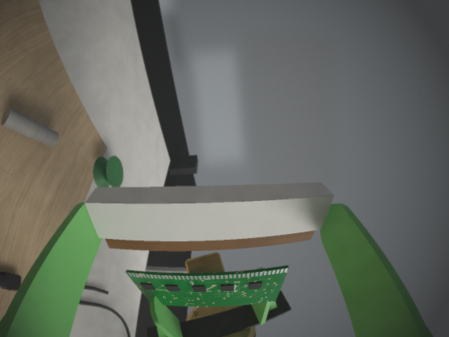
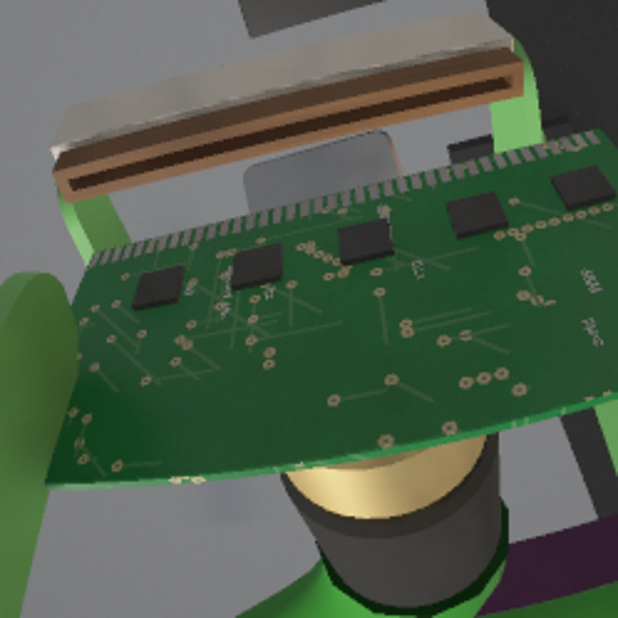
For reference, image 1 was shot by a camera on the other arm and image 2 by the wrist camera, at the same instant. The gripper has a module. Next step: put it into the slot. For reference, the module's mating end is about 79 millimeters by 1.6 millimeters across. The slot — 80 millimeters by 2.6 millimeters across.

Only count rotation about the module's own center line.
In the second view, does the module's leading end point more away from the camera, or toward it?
Away
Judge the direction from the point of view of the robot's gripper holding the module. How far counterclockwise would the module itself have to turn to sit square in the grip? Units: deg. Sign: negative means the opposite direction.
-16
